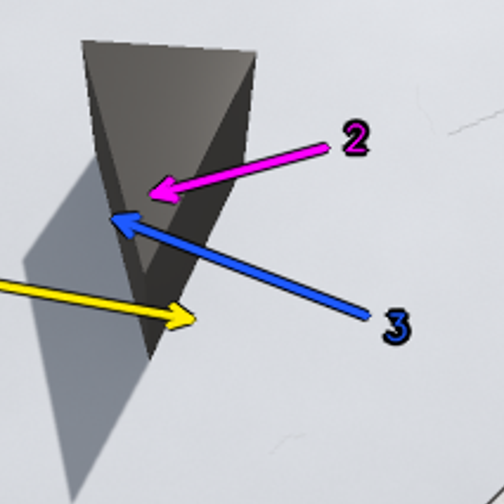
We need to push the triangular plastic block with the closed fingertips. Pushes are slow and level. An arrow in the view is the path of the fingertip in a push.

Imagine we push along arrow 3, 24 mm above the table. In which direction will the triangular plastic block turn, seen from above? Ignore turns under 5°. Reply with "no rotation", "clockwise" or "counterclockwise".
clockwise
